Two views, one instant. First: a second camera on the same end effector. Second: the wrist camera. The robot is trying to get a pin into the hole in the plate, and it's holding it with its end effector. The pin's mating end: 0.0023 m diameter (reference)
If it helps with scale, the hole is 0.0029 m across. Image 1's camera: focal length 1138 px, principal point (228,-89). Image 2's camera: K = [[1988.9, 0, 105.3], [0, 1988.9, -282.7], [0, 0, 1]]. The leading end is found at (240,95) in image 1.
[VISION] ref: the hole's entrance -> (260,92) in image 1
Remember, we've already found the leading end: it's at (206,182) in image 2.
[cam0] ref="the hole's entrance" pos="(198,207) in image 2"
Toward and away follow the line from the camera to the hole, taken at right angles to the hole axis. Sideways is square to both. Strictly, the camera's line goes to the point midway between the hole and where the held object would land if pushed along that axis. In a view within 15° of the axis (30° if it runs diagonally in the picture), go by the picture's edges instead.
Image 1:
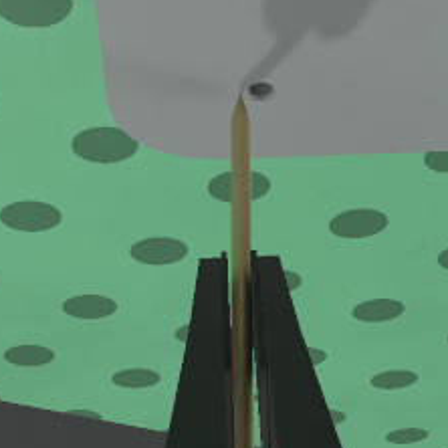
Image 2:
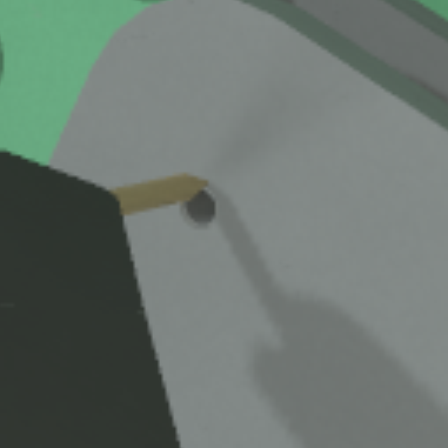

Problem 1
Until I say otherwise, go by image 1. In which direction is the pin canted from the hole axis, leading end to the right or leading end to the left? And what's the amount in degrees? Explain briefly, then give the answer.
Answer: Leading end at (240,95)
30 mm back along its center line: (242,352)
If it were straight, that would be at (256,344)
The difference has a component of 15.1 px to the left
At about 9.91 px/mm, that's 15.1 / 9.91 = 1.5 mm
Its rear end leans asin(1.5 / 30) = 3° that way, so its leading end points to the right
=> right, 3°

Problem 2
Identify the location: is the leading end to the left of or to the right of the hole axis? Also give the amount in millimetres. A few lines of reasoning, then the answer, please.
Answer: Leading end at (240,95), hole at (260,92)
Gap along the axis ≈ 0.2 mm
Pushed straight in, it lands at (240,94)
Its miss has a component of 20.8 px to the left
Scale that way ≈ 8.43 px/mm
Offset = 20.8 / 8.43 = 2.5 mm
=> left, 2.5 mm

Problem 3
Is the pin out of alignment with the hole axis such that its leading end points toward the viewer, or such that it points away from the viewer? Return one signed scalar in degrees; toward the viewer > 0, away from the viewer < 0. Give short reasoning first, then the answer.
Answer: Leading end at (240,95)
30 mm back along its center line: (242,352)
If it were straight, that would be at (256,344)
The difference has a component of 8.1 px away from the viewer
At about 4.12 px/mm, that's 8.1 / 4.12 = 2.0 mm
Its rear end leans asin(2.0 / 30) = 4° that way, so its leading end points toward the viewer
=> 4
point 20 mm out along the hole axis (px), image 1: (273,248)
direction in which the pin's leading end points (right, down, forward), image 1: [0.00, -0.77, 0.64]
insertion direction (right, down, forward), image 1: [-0.05, -0.72, 0.69]
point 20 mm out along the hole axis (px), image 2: (69,262)
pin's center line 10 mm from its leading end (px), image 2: (141,197)
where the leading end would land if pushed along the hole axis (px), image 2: (207,181)
